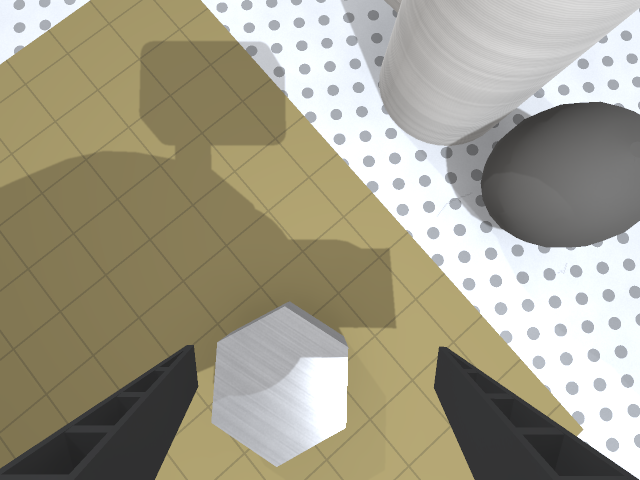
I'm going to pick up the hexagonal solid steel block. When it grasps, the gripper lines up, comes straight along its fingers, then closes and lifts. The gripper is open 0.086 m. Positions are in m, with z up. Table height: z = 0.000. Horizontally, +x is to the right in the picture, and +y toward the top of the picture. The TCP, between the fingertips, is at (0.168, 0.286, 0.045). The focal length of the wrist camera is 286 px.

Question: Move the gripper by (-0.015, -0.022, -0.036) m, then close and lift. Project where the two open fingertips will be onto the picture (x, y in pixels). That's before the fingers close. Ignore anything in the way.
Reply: (193, 390) and (375, 391)

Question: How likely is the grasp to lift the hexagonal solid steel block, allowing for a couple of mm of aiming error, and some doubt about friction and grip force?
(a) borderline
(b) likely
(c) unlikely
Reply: b
